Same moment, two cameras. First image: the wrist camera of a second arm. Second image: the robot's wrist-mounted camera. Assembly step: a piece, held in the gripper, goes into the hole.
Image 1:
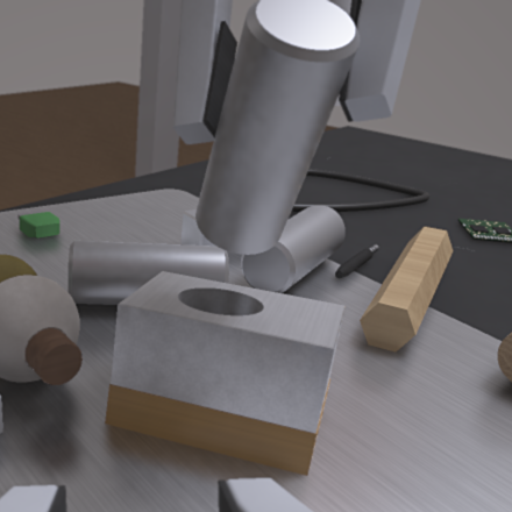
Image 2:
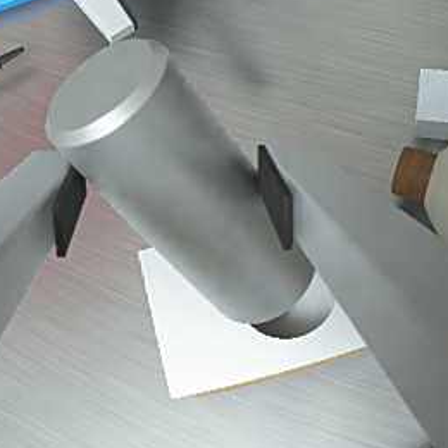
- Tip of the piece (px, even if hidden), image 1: (237, 225)
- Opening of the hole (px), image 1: (220, 301)
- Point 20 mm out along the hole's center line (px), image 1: (229, 244)
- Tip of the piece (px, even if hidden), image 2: (266, 277)
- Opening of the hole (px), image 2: (286, 288)
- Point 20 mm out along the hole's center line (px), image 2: (278, 282)
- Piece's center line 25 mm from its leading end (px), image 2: (218, 222)
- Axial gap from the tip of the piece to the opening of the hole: 26.8 mm
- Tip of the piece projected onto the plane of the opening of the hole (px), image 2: (278, 287)
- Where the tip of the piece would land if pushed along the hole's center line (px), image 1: (225, 303)

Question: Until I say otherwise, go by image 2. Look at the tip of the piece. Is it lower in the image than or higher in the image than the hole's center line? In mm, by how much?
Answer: 0.6 mm higher

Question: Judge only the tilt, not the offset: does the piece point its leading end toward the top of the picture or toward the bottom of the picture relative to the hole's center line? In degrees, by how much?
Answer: 26° down

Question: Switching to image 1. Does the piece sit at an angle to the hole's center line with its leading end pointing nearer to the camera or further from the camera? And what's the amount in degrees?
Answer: 33° further

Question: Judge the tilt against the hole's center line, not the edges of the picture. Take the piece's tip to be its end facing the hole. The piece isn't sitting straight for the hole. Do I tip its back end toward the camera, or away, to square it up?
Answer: Away
